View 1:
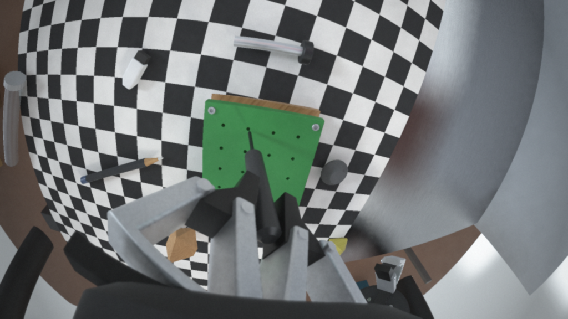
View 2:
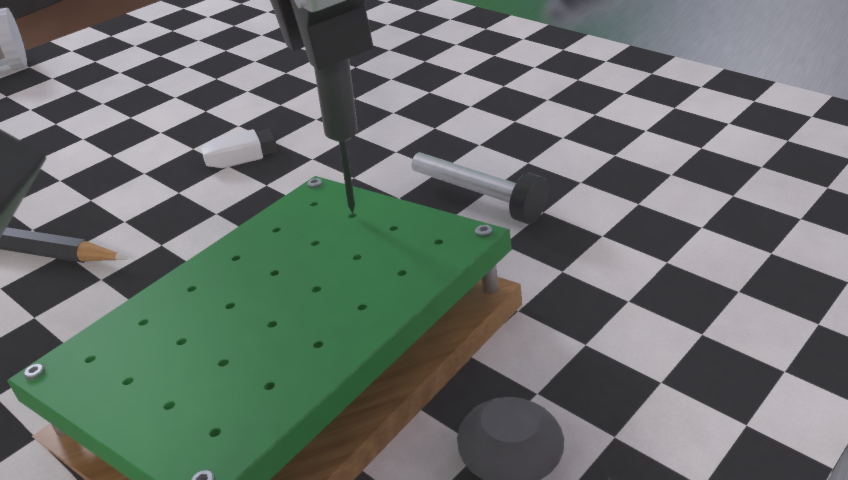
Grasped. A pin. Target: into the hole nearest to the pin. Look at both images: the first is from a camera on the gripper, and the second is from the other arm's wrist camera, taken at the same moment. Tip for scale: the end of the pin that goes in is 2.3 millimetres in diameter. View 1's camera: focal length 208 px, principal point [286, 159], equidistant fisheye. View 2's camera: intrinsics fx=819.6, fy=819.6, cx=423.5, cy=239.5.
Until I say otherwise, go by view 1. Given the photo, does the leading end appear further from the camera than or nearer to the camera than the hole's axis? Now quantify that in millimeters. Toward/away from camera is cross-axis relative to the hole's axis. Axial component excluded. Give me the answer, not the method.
0 mm
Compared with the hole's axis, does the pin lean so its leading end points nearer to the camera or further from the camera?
nearer
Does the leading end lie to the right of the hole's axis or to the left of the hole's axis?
right
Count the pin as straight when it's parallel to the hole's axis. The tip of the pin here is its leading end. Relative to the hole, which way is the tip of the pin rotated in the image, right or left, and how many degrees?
Left, 10.4 degrees
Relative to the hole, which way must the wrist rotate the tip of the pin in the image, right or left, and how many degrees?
Right, 10.4 degrees
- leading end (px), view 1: [249, 130]
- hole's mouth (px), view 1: [248, 129]
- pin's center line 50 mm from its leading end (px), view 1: [257, 177]
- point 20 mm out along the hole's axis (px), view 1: [244, 140]
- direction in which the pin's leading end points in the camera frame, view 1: [-0.22, -0.56, 0.80]
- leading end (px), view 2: [352, 213]
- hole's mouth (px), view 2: [352, 215]
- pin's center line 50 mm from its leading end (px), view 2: [333, 77]
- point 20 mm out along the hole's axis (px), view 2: [340, 160]
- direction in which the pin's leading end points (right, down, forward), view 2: [0.05, 0.73, 0.68]
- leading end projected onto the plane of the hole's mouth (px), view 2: [353, 216]
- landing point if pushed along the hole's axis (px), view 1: [249, 129]
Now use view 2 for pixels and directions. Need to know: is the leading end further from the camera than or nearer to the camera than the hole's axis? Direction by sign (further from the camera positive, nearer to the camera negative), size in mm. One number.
-1
